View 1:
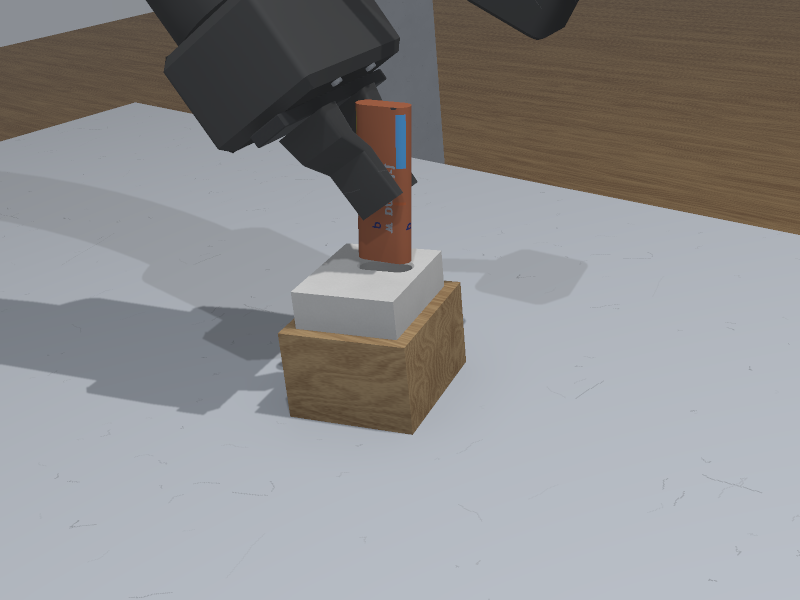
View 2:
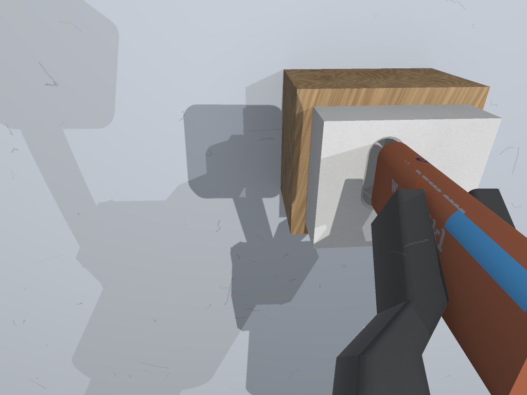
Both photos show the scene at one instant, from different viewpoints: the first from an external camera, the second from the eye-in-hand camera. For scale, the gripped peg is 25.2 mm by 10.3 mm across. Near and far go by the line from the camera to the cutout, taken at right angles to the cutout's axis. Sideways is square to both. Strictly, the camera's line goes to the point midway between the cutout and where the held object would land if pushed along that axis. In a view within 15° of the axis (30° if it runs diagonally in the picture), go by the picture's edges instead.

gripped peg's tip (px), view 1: (385, 257)
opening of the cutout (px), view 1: (385, 265)
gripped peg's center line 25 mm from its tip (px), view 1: (384, 205)
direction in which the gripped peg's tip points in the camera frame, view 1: [0.01, 0.92, 0.39]
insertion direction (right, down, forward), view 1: [0.09, 0.90, 0.42]
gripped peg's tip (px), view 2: (390, 179)
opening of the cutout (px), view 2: (382, 175)
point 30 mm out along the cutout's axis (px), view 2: (423, 224)
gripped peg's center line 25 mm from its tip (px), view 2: (422, 215)
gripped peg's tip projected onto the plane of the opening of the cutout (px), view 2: (385, 173)
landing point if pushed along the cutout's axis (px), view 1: (385, 266)

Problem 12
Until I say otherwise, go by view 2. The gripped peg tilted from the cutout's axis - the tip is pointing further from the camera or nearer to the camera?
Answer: further

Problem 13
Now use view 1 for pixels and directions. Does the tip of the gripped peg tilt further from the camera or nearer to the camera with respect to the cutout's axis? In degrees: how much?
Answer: 1.4° nearer
